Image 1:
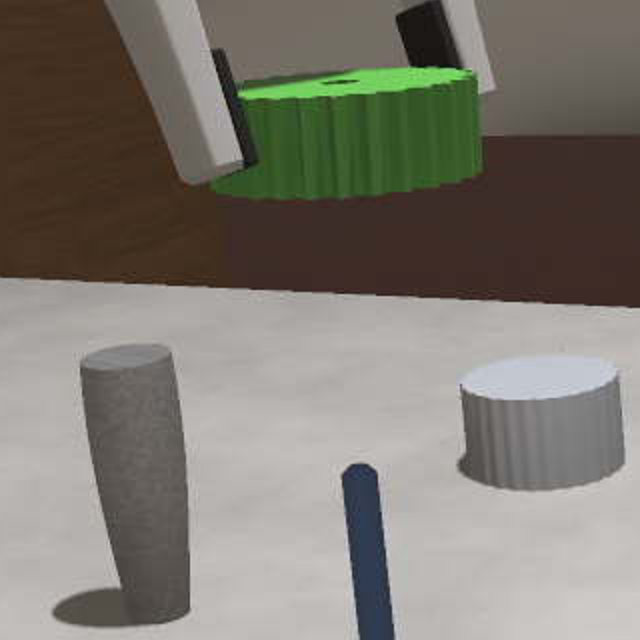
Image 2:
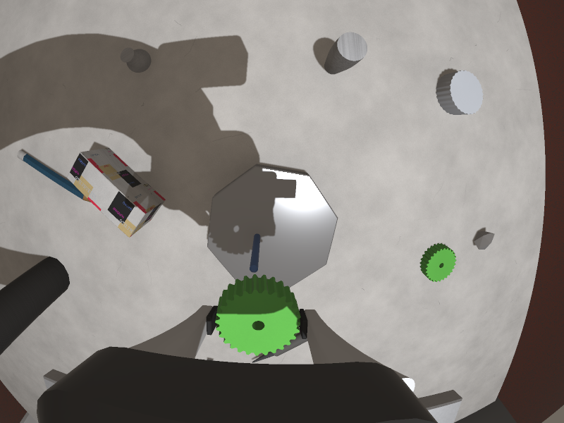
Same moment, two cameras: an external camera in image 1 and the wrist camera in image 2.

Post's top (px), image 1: (358, 466)
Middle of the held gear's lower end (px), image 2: (257, 308)

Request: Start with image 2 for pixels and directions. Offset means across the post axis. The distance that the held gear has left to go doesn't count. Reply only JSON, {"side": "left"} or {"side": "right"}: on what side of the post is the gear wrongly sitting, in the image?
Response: {"side": "right"}

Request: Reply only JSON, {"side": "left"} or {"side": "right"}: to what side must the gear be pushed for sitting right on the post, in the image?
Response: {"side": "left"}
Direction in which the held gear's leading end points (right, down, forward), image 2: [-0.10, -0.27, 0.96]
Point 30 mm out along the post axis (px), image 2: (251, 292)
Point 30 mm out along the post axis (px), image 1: (338, 287)

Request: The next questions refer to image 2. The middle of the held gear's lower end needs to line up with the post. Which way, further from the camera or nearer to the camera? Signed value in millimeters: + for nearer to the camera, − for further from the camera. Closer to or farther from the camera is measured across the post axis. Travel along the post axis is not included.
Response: -0.6
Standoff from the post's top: 47.0 mm
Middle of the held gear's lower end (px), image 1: (346, 177)
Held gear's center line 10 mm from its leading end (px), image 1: (341, 115)
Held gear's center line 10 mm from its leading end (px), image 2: (258, 319)
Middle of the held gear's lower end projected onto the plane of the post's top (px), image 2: (259, 269)
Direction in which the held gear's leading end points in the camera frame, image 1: [0.07, 0.98, 0.19]
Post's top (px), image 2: (253, 269)
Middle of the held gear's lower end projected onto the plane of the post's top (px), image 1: (376, 458)

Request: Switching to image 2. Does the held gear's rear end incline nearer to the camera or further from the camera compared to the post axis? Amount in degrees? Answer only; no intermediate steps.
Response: 0.3° nearer
